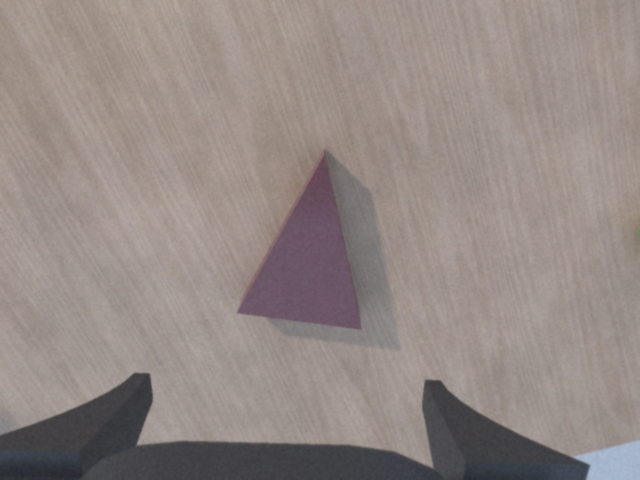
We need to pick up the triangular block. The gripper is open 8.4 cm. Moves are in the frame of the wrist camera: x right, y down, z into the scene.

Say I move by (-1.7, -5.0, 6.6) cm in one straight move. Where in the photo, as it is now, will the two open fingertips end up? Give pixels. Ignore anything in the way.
(165, 229) and (354, 233)

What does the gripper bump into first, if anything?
Nothing

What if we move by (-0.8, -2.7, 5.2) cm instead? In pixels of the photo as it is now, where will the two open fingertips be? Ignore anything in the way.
(176, 283) and (377, 287)

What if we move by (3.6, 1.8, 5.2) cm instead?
(280, 391) and (482, 396)

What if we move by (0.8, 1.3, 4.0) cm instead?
(206, 388) and (420, 393)

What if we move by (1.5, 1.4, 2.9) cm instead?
(219, 400) and (446, 406)
